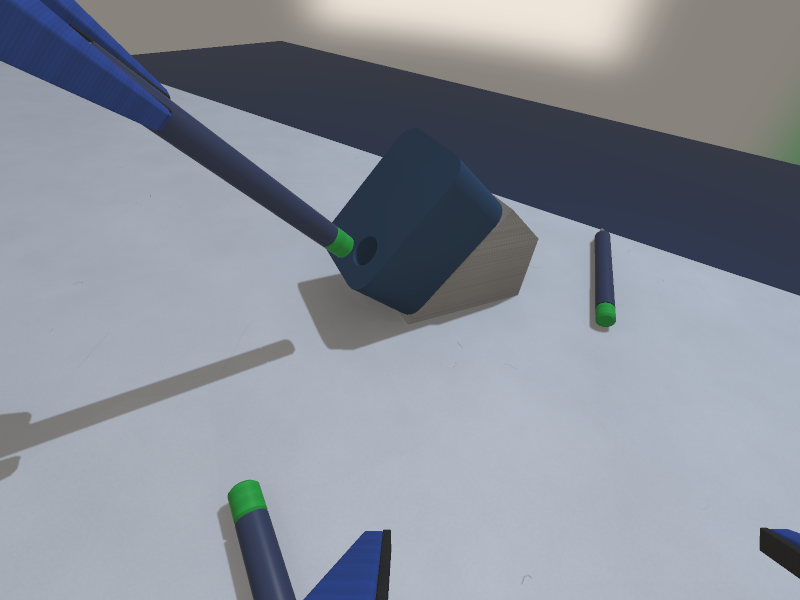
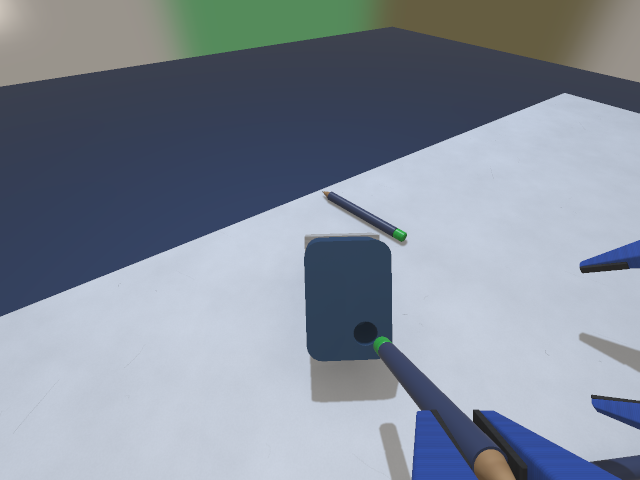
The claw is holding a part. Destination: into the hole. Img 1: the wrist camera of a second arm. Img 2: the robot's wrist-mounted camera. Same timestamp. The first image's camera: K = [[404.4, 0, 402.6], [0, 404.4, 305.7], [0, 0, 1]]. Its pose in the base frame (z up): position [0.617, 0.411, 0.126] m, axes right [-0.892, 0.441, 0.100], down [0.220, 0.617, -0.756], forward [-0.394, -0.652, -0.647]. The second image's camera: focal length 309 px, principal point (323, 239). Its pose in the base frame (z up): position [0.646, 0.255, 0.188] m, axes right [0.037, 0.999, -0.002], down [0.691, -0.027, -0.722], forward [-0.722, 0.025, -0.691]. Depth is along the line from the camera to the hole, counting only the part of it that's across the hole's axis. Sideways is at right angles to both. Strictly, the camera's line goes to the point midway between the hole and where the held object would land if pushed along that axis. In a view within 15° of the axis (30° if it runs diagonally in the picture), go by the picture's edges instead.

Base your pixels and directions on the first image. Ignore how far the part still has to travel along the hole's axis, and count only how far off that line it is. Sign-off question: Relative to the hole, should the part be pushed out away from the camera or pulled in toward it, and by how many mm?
Out away from the camera, 5.4 mm
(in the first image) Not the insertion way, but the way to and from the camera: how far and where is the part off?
5.4 mm too close to the camera
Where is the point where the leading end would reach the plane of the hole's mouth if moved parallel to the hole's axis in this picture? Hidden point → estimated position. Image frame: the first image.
(368, 261)
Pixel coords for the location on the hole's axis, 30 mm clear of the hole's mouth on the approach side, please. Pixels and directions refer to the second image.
(376, 358)
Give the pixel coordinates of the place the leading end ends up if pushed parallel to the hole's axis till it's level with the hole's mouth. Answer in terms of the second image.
(376, 335)
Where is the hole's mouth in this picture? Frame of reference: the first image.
(364, 250)
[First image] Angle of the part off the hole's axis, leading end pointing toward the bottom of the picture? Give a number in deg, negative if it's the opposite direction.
5
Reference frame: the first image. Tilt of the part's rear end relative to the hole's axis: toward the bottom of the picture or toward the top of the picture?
Up
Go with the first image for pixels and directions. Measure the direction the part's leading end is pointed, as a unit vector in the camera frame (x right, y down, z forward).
[0.53, 0.34, 0.78]
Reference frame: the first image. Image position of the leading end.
(345, 248)
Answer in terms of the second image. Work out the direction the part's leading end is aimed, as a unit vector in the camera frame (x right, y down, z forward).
[-0.09, 0.03, 1.00]
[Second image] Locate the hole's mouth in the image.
(365, 333)
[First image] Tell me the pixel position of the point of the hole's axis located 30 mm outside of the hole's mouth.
(307, 216)
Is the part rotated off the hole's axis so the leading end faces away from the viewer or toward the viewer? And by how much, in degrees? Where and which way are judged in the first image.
5° away
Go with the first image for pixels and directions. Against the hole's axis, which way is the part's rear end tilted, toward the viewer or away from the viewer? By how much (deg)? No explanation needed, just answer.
5° toward
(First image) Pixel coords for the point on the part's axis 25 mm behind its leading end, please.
(298, 214)
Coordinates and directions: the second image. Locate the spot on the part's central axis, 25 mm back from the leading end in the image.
(397, 363)
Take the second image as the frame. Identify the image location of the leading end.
(381, 345)
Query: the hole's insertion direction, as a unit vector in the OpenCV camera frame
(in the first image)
[0.62, 0.31, 0.72]
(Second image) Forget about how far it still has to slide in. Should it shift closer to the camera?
Yes
